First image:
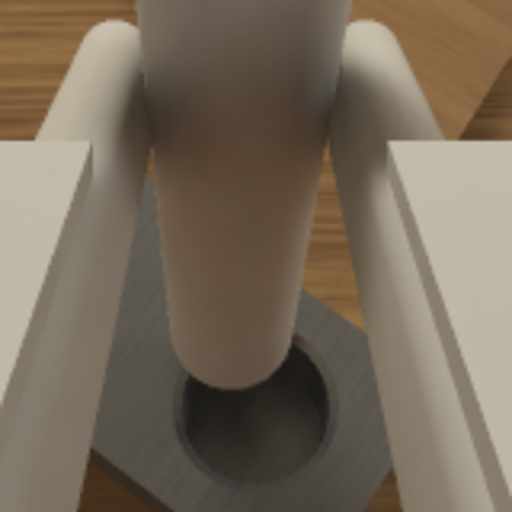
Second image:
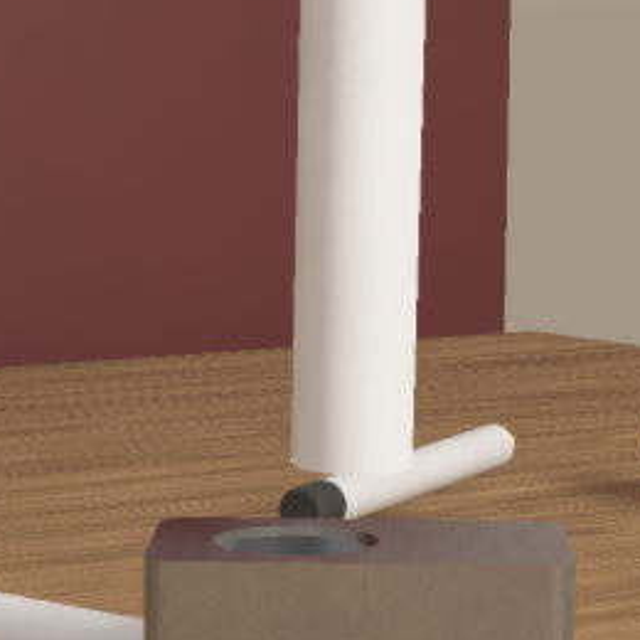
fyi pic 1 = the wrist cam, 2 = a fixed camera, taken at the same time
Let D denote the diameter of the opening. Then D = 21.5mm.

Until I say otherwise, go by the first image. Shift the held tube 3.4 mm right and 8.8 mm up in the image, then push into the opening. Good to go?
Not yet. That move goes the wrong way. Swing the held tube's top 2.4° down in the image, pivoting on its leading end. Shift the held tube 3.4 mm right and 8.8 mm down in the image. Then push it straight in.
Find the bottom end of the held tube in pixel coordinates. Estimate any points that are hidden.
(231, 327)
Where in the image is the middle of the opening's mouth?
(255, 405)
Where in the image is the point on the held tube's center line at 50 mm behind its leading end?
(235, 217)
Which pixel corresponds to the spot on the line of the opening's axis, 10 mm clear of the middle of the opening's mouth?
(256, 394)
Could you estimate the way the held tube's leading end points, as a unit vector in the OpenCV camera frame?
[-0.01, 0.45, 0.89]
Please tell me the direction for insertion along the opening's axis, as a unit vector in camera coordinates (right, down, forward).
[0.00, 0.41, 0.91]
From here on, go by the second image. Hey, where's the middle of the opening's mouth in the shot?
(295, 539)
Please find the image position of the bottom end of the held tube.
(351, 463)
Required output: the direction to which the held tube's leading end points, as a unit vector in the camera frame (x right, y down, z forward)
[-0.02, 0.98, 0.19]
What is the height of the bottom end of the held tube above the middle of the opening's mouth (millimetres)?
12.0 mm
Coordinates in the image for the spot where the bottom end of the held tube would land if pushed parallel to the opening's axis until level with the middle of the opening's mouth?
(350, 546)
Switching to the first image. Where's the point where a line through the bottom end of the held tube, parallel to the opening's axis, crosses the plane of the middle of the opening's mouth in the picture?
(231, 344)
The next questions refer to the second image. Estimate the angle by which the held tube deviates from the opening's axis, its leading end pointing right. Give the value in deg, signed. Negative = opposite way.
-0.8
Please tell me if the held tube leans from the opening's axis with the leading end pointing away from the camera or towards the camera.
Away
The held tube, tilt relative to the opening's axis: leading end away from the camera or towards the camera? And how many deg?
Away, 2.5°
